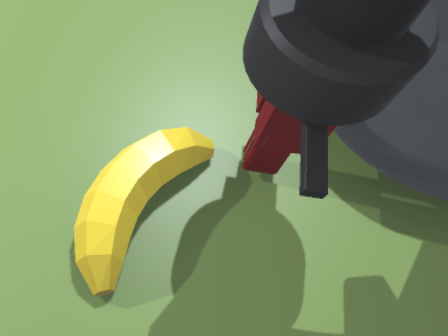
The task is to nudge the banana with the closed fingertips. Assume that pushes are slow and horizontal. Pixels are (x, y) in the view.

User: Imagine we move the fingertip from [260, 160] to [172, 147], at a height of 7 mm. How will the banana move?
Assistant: It slides, and turns counterclockwise by about 20° (seen from above).
